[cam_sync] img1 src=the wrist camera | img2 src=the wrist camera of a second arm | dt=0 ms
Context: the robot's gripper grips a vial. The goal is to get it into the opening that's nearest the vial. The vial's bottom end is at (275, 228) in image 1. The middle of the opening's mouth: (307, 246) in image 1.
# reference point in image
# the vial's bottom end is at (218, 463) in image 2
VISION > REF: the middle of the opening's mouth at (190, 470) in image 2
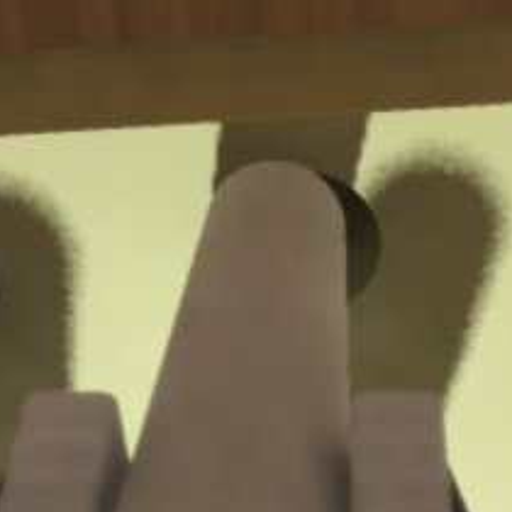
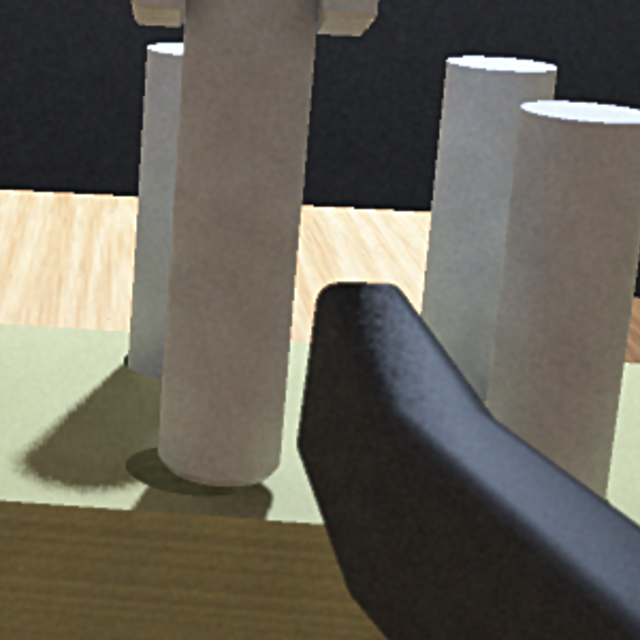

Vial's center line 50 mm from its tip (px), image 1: (241, 474)
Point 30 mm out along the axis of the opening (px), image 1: (298, 380)
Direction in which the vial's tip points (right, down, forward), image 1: [0.00, -0.54, 0.84]
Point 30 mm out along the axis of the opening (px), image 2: (208, 218)
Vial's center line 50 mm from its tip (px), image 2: (250, 26)
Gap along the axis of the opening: 2.2 mm
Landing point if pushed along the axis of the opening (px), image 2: (216, 481)
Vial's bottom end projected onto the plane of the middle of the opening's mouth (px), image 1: (276, 220)
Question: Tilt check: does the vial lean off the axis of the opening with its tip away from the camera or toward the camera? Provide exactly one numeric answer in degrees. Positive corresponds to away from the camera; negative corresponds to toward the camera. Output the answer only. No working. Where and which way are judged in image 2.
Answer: 2
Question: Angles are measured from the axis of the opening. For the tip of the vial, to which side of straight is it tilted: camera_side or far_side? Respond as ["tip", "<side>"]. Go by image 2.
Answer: ["tip", "far_side"]
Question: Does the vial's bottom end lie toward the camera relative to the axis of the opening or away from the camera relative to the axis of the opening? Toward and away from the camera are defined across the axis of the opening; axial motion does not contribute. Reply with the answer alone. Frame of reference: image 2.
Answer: Toward
